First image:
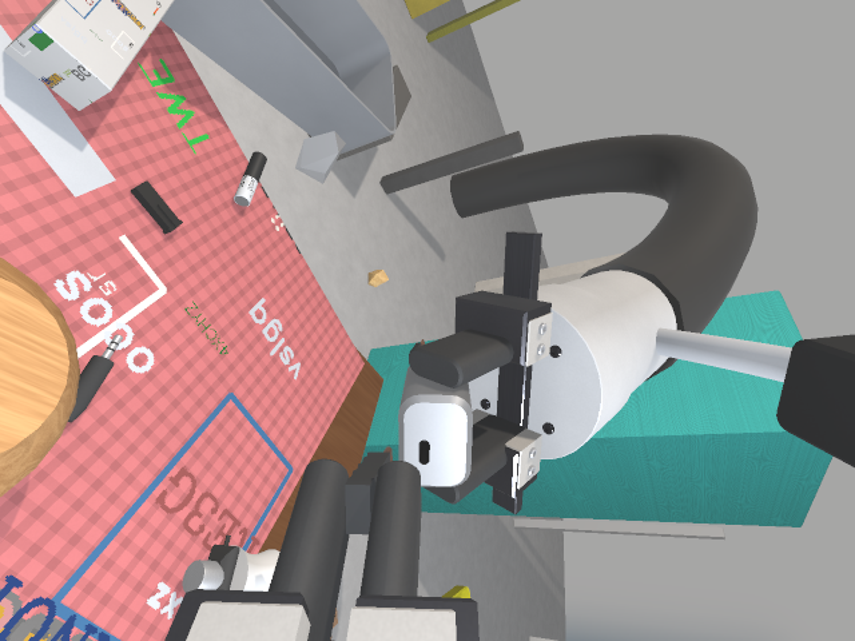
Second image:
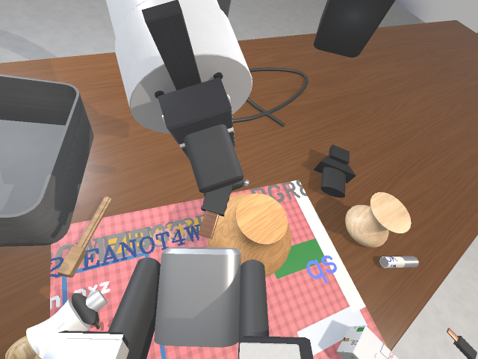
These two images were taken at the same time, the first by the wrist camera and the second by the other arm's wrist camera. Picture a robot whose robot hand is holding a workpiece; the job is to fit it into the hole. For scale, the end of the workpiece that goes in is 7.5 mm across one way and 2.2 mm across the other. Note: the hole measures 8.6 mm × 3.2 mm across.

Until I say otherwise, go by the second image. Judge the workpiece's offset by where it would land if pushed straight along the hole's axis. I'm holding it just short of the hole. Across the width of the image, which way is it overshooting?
To the right.
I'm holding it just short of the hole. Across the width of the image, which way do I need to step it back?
To the left.
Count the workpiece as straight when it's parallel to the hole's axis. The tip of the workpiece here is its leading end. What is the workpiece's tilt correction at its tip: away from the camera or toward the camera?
The tip needs 3° away from the camera.
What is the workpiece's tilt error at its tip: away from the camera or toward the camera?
The tip is off by 3° toward the camera.
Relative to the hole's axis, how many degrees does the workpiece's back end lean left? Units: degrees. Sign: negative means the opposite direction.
-15
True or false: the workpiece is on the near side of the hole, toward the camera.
False
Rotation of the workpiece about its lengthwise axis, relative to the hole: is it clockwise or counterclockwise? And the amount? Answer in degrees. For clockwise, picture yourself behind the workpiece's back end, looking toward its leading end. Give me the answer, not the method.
Counterclockwise, 2°
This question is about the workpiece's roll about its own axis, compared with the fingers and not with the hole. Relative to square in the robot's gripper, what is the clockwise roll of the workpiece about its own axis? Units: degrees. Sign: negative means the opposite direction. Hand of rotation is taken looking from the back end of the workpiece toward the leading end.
-2
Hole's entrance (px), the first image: (424, 452)
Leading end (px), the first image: (389, 458)
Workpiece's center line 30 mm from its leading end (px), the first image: (363, 500)
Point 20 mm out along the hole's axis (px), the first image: (421, 493)
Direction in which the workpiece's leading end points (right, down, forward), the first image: [0.12, -0.03, 0.99]
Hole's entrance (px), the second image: (199, 247)
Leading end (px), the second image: (204, 237)
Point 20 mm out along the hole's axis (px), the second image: (201, 204)
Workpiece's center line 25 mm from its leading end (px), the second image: (219, 191)
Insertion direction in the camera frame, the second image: [-0.02, 0.97, -0.23]
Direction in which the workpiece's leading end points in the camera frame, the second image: [-0.27, 0.91, -0.30]
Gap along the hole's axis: 4.8 mm
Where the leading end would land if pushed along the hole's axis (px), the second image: (204, 247)
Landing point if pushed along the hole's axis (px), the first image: (390, 449)
